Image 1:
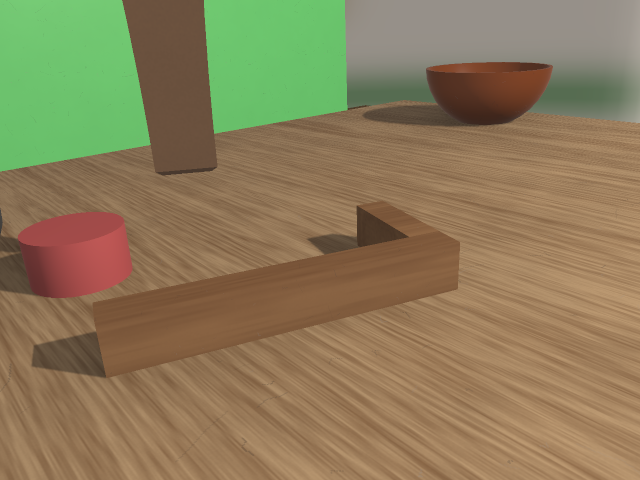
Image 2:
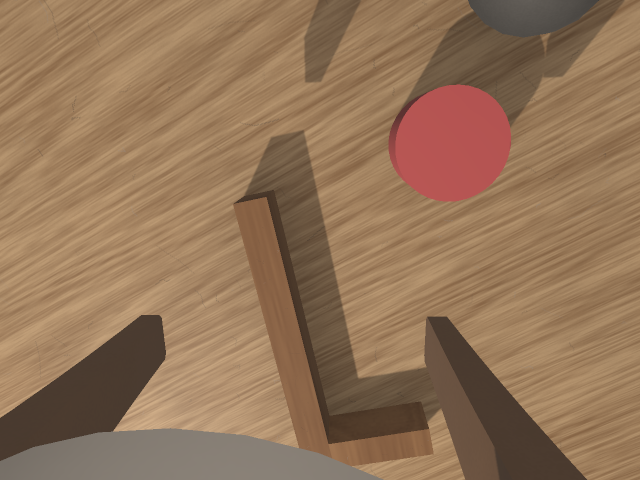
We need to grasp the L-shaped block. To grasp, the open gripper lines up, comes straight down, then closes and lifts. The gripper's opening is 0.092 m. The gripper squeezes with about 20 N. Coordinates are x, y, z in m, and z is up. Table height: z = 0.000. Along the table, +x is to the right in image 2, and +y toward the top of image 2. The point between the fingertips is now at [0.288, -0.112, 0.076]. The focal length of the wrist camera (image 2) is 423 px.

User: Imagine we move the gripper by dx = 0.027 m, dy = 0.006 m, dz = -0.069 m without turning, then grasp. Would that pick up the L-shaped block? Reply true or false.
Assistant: false

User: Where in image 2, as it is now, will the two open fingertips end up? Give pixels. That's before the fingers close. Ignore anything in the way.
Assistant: [270, 261] and [454, 261]

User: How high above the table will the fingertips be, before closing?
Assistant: 0.007 m
